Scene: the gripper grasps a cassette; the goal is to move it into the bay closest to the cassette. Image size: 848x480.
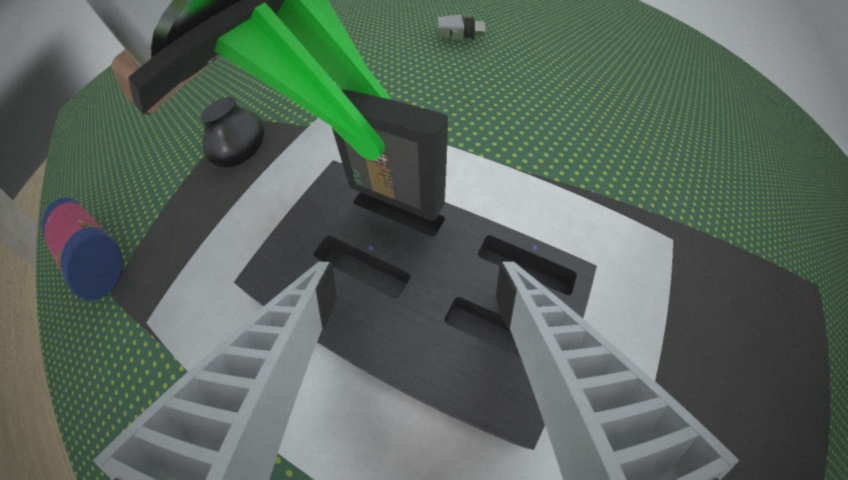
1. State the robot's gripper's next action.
It's lined up and straight, so guide it straight in.

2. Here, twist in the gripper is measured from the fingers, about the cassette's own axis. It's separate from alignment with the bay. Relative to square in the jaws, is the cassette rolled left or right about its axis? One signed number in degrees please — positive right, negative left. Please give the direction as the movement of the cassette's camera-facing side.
0

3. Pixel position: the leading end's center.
[395, 193]

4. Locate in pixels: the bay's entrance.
[397, 209]

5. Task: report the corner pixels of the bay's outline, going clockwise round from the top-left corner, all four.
[365, 184], [446, 217], [434, 238], [351, 202]

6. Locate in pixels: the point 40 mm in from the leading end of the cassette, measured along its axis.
[384, 120]

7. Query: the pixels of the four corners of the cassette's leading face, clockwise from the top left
[361, 169], [446, 201], [434, 222], [347, 187]

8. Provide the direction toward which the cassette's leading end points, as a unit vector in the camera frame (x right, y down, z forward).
[0.04, 0.52, 0.85]

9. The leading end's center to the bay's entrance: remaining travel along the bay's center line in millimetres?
11.3 mm

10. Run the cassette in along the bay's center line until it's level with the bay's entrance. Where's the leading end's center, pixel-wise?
[397, 209]
